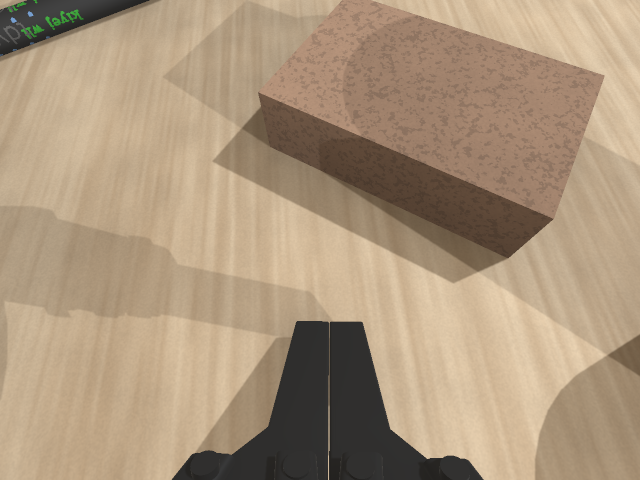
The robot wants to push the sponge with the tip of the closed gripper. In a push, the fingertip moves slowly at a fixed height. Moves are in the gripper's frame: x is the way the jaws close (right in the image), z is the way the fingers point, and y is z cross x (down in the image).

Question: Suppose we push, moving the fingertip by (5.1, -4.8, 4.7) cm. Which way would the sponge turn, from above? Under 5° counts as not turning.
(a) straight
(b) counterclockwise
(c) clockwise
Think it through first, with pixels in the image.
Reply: The push goes from (329, 334) to (466, 154).
In the image, it goes mostly up.
The center of mass is at (421, 114). Projected to the push's height, it's at (416, 130).
The push's line passes right of the center of mass.
Pushing up, right of the center of mass, turns it counterclockwise.
Answer: b

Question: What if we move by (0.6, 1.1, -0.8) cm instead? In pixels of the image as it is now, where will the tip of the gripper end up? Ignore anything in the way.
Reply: (350, 385)
